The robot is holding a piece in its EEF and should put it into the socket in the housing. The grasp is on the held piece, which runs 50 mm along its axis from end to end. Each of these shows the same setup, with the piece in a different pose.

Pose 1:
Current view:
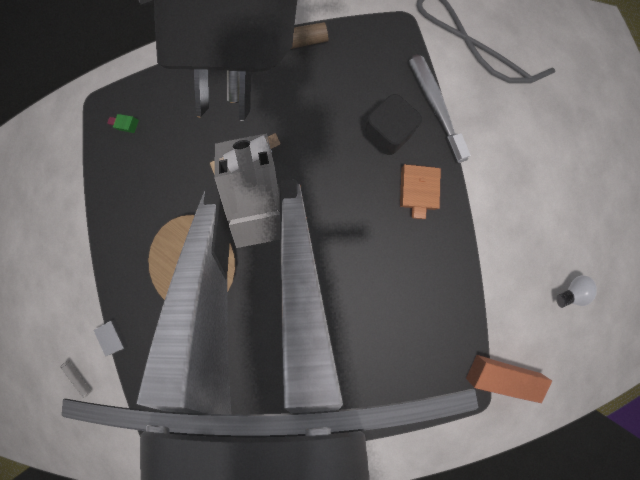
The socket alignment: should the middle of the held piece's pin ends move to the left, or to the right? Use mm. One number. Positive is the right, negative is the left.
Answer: 1.2
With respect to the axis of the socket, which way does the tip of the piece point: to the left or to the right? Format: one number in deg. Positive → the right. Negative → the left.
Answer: -10
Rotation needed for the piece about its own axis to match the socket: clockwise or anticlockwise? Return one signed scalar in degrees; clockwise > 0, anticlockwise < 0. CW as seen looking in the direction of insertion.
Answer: -18
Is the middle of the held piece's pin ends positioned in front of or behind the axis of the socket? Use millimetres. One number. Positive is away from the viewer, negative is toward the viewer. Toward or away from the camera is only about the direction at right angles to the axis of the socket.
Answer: 1.4
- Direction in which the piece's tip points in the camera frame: [-0.13, 0.70, 0.70]

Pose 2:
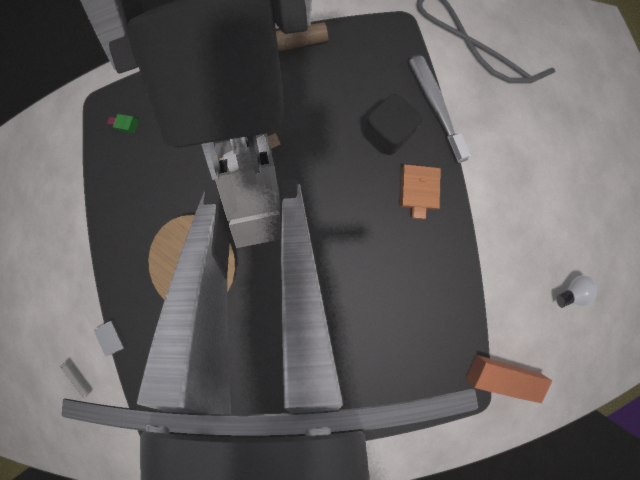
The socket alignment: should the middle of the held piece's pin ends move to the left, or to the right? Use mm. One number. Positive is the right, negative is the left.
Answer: 1.6
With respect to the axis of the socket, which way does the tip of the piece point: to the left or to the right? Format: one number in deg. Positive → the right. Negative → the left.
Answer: 1
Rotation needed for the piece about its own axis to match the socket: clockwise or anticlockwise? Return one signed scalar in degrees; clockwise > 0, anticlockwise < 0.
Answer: -8
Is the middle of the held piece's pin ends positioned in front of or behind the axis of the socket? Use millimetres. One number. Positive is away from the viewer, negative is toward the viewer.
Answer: -4.8
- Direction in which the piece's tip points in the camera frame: [0.06, 0.68, 0.73]

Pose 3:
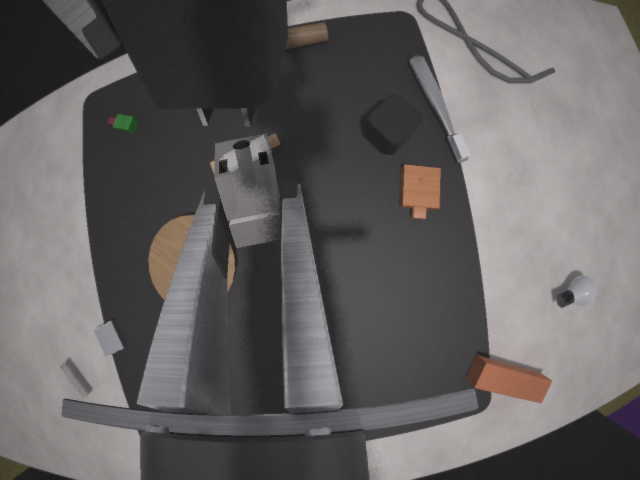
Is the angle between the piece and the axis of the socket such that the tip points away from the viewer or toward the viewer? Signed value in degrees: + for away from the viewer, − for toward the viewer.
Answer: 23
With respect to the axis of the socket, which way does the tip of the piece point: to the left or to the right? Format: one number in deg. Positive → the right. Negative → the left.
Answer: 3
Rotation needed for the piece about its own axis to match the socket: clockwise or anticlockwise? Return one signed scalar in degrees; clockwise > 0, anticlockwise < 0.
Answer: -18
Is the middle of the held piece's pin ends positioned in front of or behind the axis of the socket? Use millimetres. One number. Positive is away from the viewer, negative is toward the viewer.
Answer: 1.8
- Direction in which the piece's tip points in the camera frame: [-0.03, 0.33, 0.94]

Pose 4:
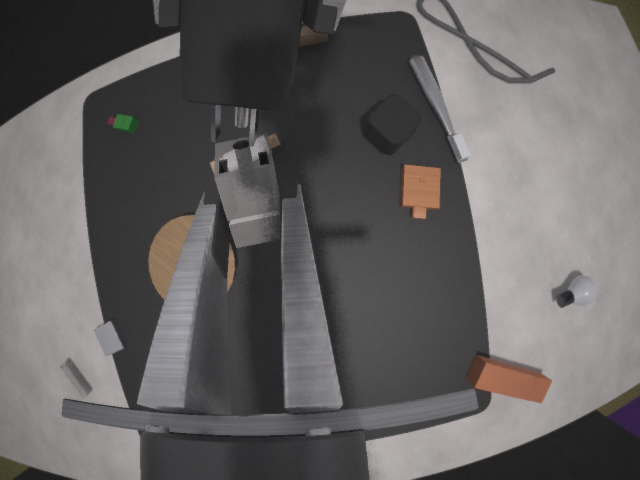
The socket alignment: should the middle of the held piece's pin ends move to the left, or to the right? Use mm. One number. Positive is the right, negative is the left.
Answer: 0.1
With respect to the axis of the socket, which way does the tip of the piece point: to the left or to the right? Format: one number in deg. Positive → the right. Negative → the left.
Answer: -12
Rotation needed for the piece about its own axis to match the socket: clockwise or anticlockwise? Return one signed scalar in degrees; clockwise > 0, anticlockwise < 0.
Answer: -15
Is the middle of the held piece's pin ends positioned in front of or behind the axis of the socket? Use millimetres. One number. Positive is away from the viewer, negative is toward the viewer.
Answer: 11.1
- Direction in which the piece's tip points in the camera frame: [-0.17, 0.69, 0.70]

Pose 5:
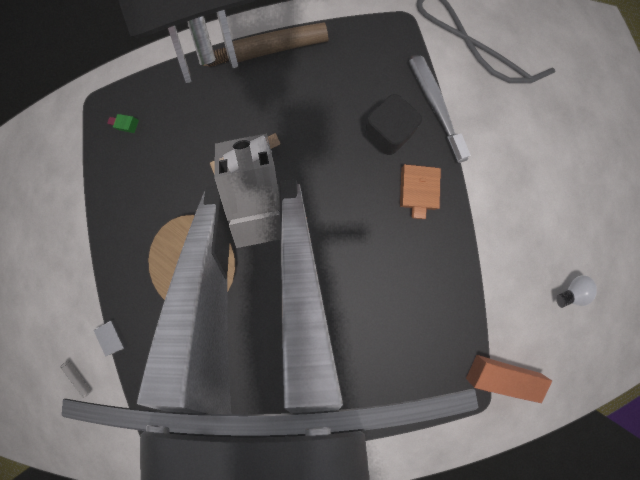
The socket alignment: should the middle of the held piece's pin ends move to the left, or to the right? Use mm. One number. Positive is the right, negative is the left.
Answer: 4.3
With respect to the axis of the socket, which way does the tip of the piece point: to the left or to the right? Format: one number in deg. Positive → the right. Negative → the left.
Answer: 5
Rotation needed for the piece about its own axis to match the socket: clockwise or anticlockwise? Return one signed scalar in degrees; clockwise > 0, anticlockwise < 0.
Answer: 8
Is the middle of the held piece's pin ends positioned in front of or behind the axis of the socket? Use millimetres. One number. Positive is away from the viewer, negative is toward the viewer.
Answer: 2.1
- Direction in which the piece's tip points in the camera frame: [0.12, 0.66, 0.74]

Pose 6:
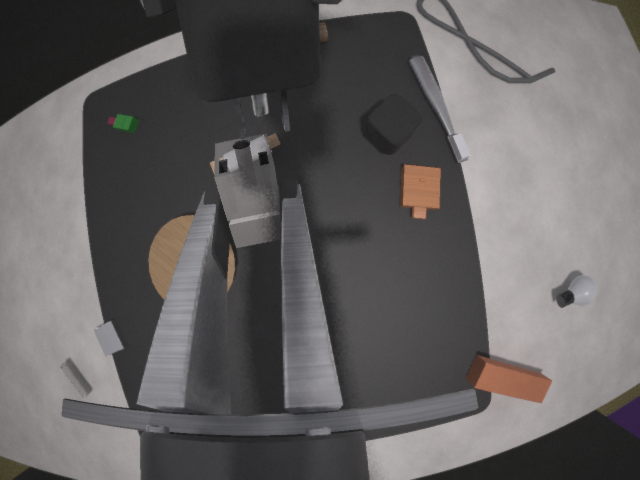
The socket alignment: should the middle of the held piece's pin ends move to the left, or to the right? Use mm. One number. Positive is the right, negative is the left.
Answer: -8.1
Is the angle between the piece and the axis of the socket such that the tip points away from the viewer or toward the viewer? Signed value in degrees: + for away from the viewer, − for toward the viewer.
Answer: 3
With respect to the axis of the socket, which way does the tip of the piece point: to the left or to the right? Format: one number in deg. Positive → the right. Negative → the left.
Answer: 0
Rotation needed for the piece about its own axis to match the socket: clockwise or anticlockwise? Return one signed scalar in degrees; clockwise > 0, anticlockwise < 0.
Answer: -1
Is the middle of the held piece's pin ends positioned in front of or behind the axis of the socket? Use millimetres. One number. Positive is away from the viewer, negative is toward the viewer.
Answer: 0.1
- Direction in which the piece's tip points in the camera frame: [0.03, 0.64, 0.77]

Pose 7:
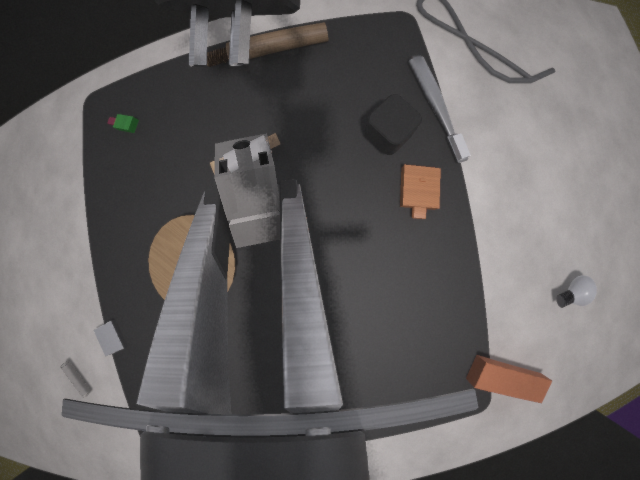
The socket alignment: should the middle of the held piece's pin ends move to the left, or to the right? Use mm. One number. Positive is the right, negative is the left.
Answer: -0.6
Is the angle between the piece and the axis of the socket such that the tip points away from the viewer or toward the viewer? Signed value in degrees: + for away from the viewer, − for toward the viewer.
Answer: -17
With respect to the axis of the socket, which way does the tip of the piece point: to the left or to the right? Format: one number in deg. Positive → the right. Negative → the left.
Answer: -12
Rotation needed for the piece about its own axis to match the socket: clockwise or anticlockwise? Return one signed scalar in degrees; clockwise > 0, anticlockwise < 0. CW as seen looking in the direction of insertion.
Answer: -26
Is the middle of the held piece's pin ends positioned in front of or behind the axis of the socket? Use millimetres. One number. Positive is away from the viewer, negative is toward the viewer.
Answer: -1.6
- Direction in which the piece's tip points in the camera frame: [-0.07, 0.88, 0.46]

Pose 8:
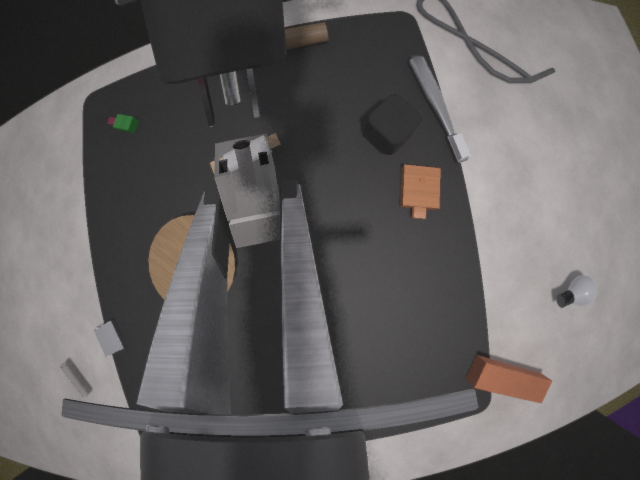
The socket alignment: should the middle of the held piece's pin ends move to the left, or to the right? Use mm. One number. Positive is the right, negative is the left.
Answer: 0.0
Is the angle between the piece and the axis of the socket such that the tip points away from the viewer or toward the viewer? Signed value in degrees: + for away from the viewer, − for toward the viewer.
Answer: 0
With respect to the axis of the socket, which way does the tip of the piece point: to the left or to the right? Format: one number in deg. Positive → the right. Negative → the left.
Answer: 0
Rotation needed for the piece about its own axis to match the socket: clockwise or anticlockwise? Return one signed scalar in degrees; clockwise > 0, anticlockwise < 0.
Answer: 0
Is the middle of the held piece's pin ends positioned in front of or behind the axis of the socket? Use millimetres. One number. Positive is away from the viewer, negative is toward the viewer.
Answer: 0.0
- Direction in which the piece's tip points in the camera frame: [0.04, 0.68, 0.74]
